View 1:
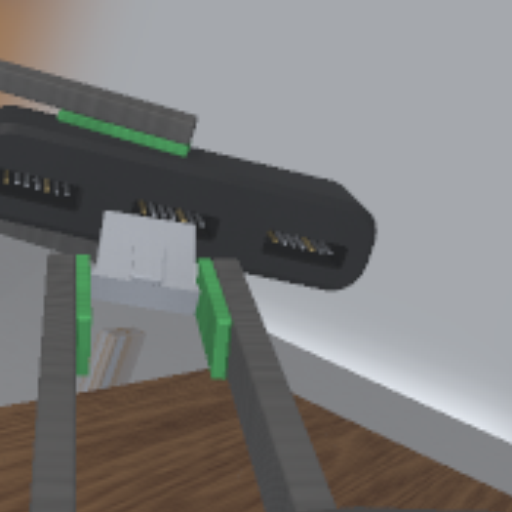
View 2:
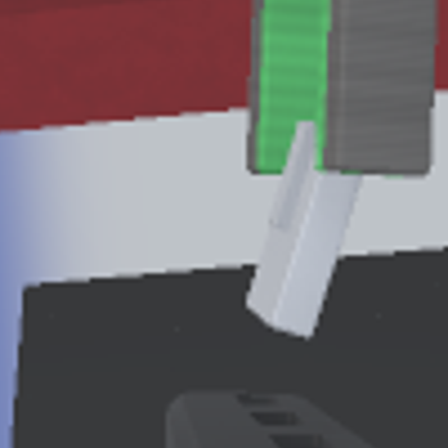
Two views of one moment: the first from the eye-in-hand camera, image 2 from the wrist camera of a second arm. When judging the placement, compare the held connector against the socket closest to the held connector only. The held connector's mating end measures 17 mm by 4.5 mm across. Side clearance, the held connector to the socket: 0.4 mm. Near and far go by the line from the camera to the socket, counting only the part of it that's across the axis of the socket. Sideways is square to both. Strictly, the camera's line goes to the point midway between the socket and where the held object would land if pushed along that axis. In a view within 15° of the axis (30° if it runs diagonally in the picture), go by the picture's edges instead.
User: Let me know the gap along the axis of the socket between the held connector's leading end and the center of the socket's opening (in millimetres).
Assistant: 10.9 mm

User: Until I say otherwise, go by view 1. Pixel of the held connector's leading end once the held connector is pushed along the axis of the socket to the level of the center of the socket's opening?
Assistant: [142, 209]

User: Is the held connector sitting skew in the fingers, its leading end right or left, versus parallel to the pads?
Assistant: right

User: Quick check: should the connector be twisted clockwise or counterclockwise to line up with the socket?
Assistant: clockwise

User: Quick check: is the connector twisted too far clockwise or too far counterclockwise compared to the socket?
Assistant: counterclockwise

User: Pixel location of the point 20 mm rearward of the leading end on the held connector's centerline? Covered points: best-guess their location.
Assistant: [143, 290]

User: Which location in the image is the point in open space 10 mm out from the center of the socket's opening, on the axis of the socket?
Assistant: [182, 238]

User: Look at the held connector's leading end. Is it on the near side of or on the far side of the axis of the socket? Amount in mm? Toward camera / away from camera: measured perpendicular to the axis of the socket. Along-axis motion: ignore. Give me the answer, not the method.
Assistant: near side, 4.9 mm

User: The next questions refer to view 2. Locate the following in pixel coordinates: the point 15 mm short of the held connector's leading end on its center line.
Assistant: [319, 187]

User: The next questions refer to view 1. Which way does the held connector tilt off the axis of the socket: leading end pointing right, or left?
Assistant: right

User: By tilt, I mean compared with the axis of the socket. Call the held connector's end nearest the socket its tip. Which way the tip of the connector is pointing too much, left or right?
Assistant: It points too much to the right.

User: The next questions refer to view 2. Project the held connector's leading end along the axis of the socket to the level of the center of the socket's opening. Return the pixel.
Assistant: [273, 423]

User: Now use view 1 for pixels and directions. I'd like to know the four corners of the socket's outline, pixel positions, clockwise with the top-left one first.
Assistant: [134, 198], [221, 218], [213, 243], [127, 223]

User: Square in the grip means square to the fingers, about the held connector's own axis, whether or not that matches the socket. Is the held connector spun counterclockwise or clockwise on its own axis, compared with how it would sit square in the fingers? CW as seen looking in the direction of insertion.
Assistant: clockwise

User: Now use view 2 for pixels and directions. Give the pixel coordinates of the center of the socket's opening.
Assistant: [276, 418]

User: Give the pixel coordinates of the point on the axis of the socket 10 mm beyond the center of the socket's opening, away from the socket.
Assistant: [279, 328]

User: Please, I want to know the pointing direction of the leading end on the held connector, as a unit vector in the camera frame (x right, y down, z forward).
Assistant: [-0.30, 0.95, 0.08]

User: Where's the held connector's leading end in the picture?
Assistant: [276, 321]

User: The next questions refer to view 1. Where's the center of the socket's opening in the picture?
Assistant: [174, 221]

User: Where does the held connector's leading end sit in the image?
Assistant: [148, 227]

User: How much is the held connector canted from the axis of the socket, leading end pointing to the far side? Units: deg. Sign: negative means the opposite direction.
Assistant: -10
